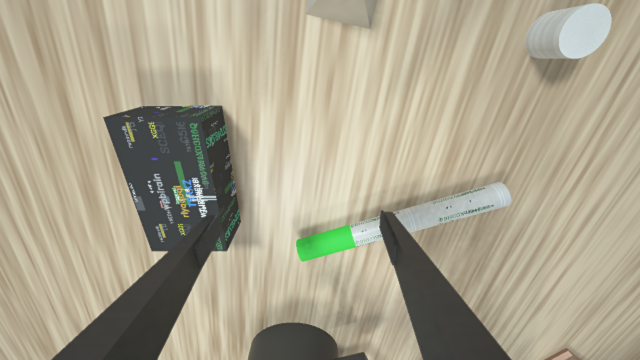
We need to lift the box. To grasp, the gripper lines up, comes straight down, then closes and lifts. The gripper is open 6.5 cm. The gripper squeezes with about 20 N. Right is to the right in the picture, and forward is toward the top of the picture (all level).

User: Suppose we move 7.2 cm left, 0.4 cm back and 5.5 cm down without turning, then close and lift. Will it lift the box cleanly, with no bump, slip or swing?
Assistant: Yes.
